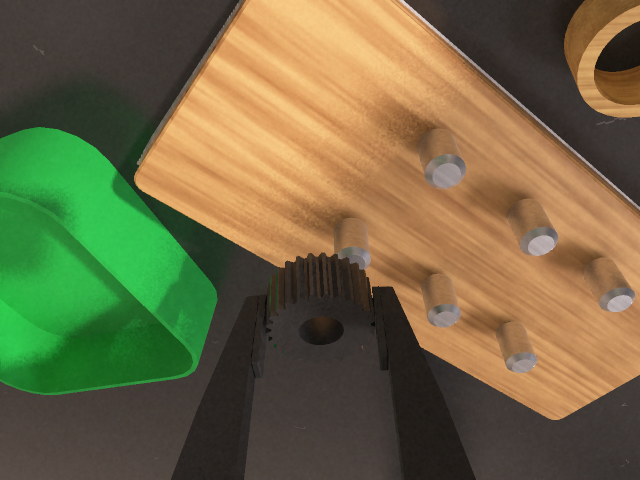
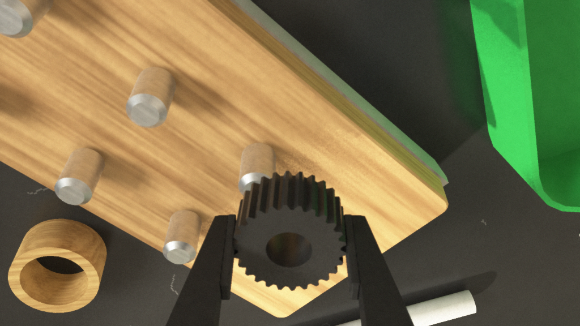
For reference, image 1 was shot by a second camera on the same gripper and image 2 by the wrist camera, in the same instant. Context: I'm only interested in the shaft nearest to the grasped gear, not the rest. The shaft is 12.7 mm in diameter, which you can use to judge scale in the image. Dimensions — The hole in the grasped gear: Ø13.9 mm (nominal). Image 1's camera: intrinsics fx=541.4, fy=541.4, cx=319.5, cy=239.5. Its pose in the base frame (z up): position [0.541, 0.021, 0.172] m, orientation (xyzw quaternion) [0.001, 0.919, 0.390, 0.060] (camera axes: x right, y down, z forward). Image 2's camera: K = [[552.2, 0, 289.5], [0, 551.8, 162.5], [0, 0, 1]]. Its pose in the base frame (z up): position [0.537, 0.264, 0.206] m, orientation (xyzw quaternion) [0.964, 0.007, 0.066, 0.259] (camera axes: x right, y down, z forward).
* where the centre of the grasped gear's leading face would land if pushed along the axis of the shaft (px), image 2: (291, 190)
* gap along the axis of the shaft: 11.6 mm
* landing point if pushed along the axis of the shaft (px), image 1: (318, 266)
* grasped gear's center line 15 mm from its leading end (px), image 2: (289, 245)
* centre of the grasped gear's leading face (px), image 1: (318, 289)
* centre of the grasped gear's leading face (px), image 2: (291, 214)
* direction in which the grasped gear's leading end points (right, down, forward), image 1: [-0.04, -0.67, 0.74]
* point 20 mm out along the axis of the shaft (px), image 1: (355, 305)
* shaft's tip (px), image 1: (352, 264)
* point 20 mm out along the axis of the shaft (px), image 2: (253, 232)
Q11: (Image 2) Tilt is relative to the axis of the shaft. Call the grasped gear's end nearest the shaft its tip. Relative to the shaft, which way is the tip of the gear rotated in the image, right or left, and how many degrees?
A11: Right, 2 degrees
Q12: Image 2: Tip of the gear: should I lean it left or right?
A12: Left.
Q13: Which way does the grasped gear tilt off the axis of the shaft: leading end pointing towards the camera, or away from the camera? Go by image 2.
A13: away
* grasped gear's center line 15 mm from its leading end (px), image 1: (320, 325)
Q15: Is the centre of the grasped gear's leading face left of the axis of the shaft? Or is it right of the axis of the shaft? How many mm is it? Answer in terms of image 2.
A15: right, 11.8 mm
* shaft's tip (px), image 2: (256, 190)
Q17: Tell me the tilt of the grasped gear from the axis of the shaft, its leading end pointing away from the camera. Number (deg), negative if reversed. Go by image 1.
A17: -5
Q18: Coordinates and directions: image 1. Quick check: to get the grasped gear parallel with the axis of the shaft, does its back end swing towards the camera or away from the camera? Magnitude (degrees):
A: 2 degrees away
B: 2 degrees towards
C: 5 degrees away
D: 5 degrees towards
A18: D
